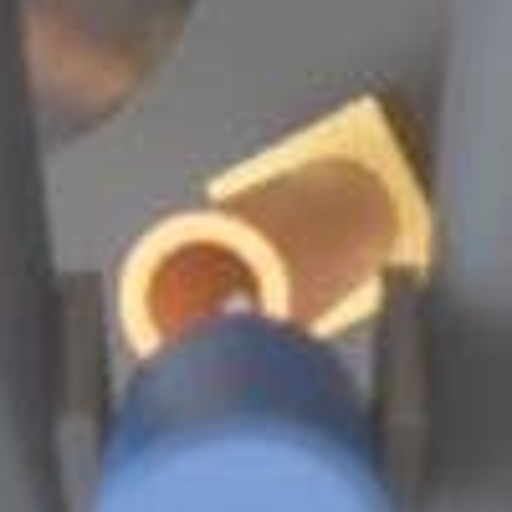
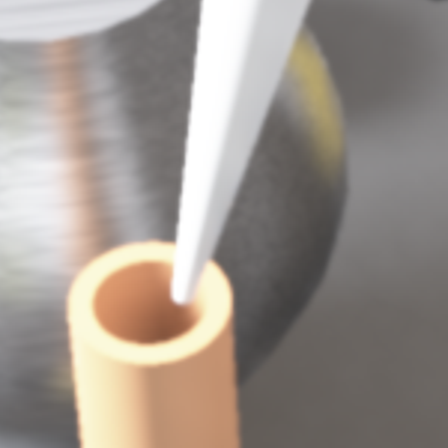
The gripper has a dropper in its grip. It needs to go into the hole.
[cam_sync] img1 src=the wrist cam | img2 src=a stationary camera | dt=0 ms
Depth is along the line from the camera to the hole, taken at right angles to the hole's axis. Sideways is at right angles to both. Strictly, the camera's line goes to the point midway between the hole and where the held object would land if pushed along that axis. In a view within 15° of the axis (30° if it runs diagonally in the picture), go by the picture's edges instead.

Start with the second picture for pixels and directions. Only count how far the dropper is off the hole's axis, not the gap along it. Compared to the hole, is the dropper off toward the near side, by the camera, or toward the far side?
Toward the near side, 2.2 mm.

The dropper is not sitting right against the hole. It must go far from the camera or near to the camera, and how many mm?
Far from the camera, by 2.2 mm.

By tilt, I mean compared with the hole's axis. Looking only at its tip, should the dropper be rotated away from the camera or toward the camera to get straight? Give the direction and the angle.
Toward the camera, 8.3°

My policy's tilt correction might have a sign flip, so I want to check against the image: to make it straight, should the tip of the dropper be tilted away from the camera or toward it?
The tip should be tilted toward the camera.

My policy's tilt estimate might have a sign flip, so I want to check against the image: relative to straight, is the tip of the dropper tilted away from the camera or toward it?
The tip is tilted away from the camera.

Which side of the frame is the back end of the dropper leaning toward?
Right

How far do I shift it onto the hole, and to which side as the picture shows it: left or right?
3.1 mm to the left
